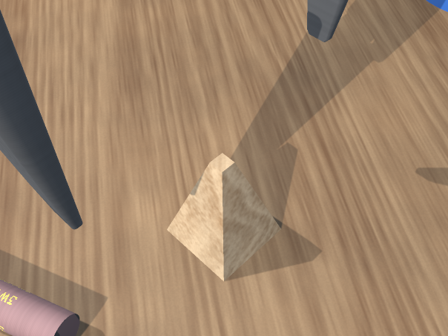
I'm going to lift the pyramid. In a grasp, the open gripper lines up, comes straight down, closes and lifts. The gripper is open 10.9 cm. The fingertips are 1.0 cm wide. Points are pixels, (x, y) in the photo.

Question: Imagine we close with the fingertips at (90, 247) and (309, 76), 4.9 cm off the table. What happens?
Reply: The fingers miss it, and close on air.
